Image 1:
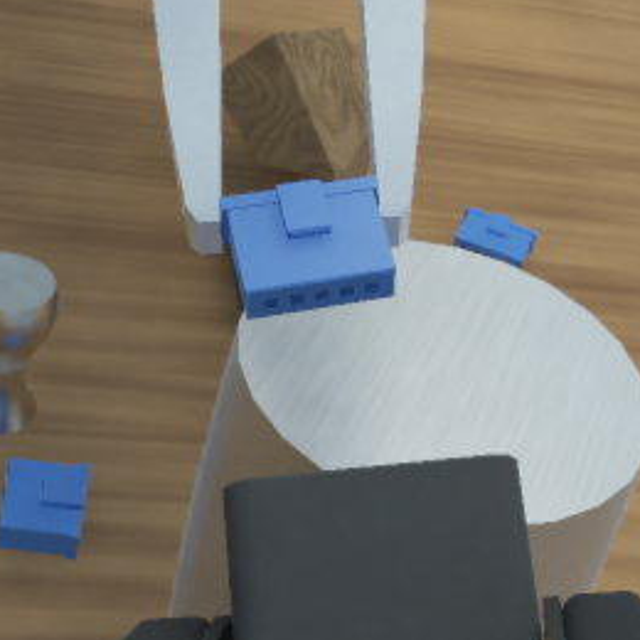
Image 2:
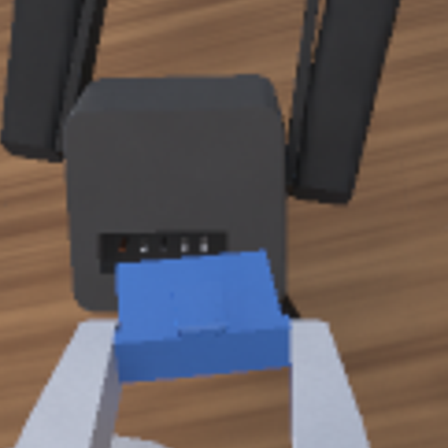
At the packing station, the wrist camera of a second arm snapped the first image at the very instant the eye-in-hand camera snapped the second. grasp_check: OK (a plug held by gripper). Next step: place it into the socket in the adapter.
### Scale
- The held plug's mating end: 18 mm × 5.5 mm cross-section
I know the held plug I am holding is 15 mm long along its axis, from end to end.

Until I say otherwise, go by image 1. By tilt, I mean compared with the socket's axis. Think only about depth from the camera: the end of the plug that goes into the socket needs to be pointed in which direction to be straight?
Away from the camera

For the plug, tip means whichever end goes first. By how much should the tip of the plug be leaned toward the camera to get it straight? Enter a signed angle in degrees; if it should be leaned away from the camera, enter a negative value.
-17°

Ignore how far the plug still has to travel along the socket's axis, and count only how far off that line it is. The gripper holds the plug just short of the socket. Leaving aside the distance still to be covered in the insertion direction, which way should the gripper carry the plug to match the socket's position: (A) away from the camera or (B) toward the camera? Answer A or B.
A

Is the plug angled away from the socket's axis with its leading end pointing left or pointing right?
right

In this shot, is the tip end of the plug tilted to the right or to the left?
It's tilted to the right.
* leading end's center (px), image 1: (321, 295)
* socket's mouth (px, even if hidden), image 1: (382, 511)
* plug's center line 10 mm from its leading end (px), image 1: (305, 232)
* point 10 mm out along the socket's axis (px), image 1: (373, 429)
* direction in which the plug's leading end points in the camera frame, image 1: [0.26, 0.74, -0.62]
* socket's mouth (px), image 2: (162, 252)
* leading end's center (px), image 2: (191, 273)
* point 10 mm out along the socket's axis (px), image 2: (159, 276)
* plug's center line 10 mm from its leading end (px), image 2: (199, 327)
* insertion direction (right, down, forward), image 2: [-0.03, -0.18, 0.98]
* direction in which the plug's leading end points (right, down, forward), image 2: [-0.13, -0.46, 0.88]
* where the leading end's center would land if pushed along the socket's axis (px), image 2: (194, 212)
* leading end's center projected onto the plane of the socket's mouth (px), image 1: (342, 503)
